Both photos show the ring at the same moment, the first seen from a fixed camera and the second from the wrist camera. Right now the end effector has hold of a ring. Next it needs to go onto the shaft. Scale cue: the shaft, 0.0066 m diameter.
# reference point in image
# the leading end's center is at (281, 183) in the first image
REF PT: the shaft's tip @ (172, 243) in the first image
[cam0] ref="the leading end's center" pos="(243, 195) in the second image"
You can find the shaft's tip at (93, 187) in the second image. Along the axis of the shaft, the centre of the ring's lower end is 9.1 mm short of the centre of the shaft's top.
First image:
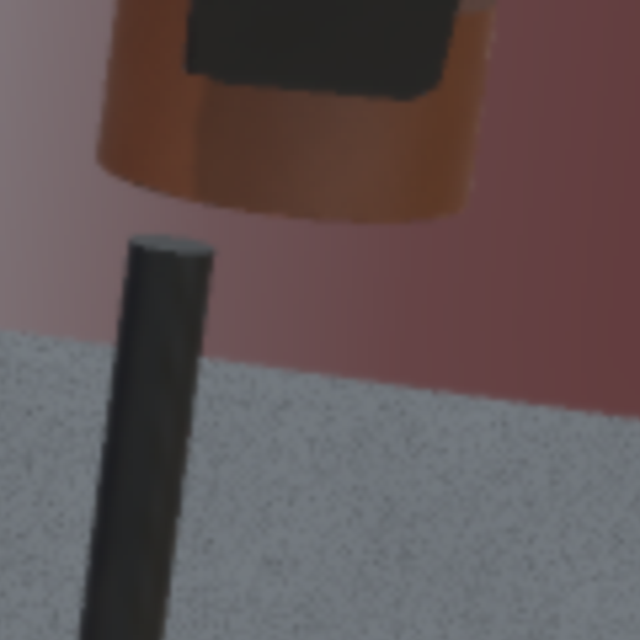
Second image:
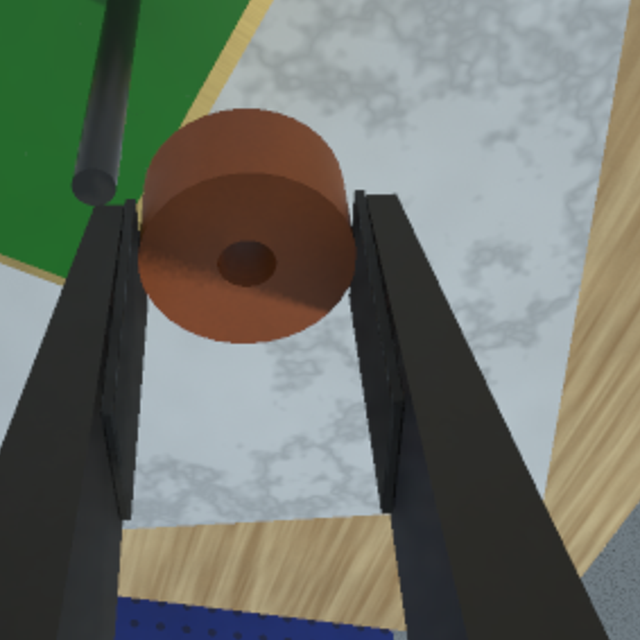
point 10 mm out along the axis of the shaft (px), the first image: (189, 112)
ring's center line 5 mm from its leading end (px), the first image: (290, 115)
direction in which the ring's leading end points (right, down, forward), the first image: [-0.10, 0.95, 0.29]
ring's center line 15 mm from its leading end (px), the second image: (247, 264)
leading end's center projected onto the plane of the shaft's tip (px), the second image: (242, 158)
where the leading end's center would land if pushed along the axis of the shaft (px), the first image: (264, 306)
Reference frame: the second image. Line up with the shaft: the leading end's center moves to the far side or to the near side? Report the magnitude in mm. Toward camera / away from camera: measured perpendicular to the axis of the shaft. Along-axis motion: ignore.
far side, 6.8 mm
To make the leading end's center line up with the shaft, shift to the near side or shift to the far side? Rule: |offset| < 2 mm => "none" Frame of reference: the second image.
far side
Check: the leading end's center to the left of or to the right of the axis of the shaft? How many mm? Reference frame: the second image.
right, 21.0 mm
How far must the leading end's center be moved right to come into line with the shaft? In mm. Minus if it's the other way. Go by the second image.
-21.0
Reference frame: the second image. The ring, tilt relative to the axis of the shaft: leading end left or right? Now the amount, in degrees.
left, 0.6 deg
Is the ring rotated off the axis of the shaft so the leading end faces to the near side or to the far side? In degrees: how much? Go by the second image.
far side, 0.1 deg
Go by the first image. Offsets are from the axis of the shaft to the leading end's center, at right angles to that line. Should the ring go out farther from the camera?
Yes
